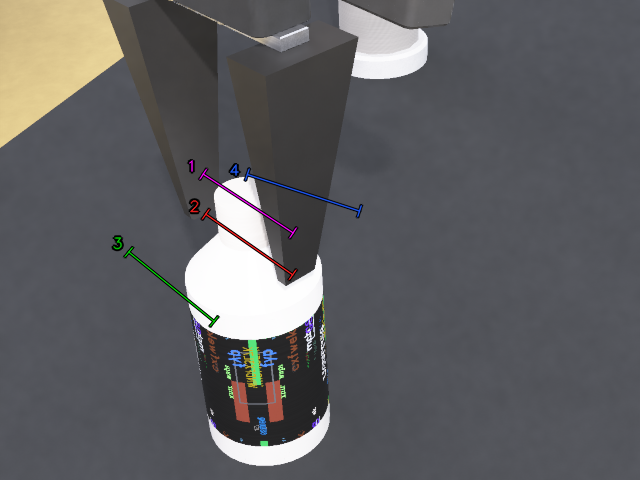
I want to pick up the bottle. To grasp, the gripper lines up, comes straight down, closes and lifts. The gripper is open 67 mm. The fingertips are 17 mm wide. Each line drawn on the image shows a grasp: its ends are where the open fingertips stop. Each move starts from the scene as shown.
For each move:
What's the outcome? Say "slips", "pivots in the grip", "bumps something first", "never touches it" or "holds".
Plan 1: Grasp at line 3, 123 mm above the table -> never touches it
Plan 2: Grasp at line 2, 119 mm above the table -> holds
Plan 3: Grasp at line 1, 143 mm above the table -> holds
